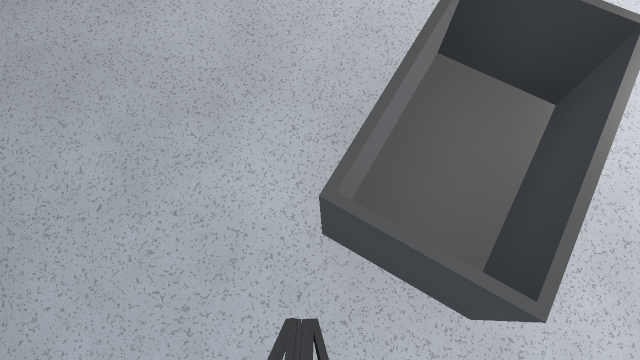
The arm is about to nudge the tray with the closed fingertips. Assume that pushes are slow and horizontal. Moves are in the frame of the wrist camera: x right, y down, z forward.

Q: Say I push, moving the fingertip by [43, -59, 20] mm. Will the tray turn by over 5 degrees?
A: Yes.

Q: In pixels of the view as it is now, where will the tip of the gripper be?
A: [404, 166]

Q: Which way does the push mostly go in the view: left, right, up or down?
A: up

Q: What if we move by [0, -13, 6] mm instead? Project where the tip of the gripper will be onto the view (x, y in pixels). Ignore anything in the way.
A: [302, 282]

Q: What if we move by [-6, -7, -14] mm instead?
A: [281, 319]
